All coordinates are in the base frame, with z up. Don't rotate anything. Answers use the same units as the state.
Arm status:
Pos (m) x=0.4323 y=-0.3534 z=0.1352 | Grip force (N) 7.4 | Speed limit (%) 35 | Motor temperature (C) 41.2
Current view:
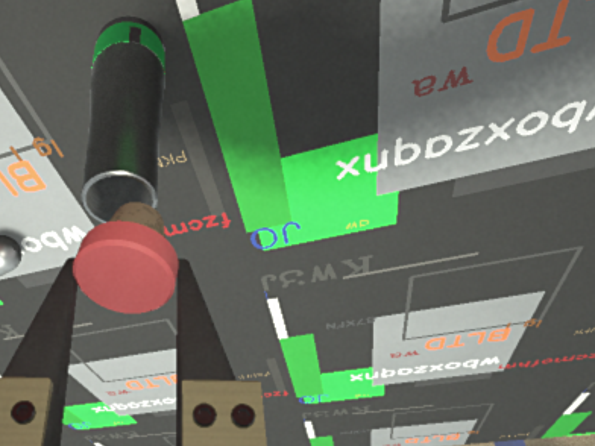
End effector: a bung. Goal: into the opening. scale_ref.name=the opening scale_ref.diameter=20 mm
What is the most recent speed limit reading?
35%
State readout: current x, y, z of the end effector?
x=0.4323 y=-0.3534 z=0.1352
